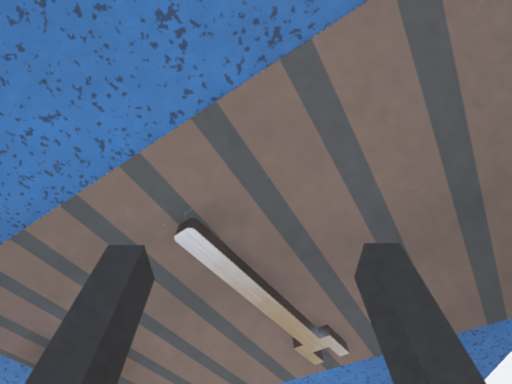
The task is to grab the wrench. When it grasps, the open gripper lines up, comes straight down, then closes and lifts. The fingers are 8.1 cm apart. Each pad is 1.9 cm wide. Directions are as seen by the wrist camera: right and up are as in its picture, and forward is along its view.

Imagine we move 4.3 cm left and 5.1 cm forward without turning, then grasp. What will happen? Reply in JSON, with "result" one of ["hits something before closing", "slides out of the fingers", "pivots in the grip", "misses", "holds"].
{"result": "misses"}
